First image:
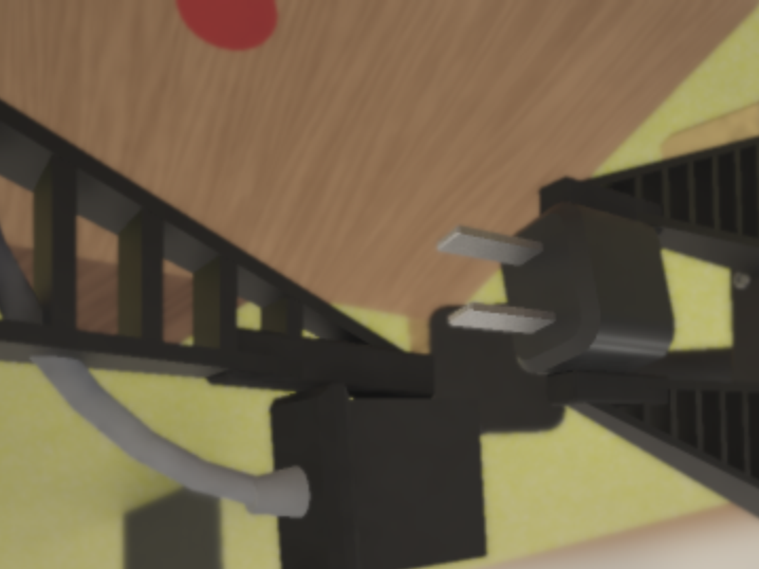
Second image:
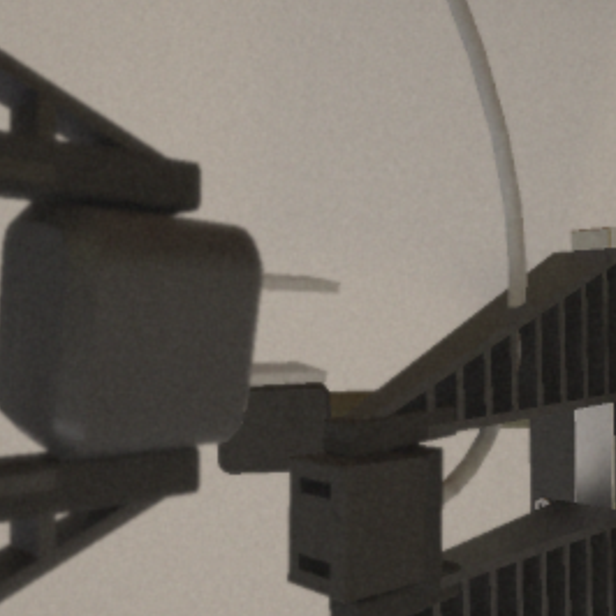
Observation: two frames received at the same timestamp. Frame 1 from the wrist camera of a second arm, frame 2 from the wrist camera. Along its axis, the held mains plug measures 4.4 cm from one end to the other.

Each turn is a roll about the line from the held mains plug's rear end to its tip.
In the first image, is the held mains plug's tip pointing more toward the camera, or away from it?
toward
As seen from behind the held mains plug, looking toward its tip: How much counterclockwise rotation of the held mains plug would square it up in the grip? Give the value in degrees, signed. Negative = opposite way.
11
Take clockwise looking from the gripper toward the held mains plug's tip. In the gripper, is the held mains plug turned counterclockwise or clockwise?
clockwise
